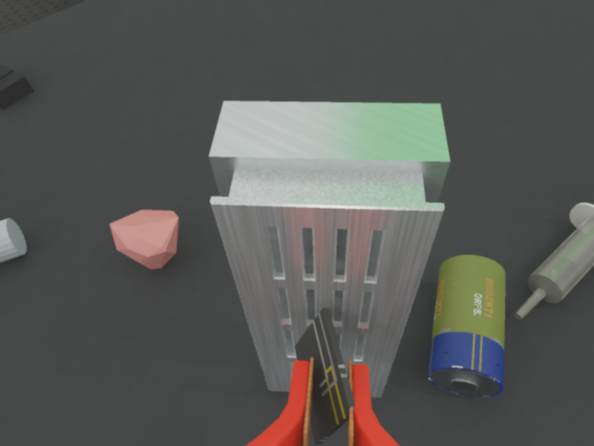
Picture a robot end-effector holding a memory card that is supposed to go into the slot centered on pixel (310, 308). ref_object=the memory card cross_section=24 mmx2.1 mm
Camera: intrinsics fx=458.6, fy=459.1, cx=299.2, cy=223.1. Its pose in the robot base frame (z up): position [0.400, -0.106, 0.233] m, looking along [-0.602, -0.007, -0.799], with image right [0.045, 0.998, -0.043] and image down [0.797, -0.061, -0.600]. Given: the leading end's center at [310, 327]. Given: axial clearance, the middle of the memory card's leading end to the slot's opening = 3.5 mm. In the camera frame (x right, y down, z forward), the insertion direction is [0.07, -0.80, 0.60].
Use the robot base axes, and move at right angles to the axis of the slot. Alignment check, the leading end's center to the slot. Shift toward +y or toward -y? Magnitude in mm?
0.0 mm
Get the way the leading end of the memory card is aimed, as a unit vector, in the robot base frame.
[-0.99, -0.16, -0.06]
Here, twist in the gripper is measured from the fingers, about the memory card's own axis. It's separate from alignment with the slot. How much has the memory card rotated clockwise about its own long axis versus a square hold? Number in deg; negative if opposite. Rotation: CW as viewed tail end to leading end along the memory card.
24.2
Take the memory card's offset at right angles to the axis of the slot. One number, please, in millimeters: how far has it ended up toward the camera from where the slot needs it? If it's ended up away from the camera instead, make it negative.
-6.4 mm
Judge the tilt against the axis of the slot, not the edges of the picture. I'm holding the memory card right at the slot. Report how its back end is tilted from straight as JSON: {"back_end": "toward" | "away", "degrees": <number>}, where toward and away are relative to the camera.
{"back_end": "toward", "degrees": 4.3}
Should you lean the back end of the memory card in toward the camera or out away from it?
away
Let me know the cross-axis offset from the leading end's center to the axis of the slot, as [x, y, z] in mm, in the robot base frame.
[0.0, 0.0, 6.4]
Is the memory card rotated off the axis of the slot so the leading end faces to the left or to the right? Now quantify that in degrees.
15.5° left
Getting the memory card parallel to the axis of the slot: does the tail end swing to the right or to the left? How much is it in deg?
15.5° left
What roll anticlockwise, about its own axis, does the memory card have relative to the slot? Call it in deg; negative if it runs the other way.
-24.7
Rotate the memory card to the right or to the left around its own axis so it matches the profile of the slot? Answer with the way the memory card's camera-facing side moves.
left
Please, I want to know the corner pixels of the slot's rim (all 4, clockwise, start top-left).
[305, 289], [314, 290], [315, 325], [307, 325]
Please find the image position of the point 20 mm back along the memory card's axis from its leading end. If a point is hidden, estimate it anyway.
[325, 387]
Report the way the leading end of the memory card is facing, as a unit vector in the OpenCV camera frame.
[-0.20, -0.74, 0.64]
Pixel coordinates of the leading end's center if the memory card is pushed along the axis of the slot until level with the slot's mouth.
[311, 317]
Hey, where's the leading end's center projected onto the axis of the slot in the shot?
[310, 319]
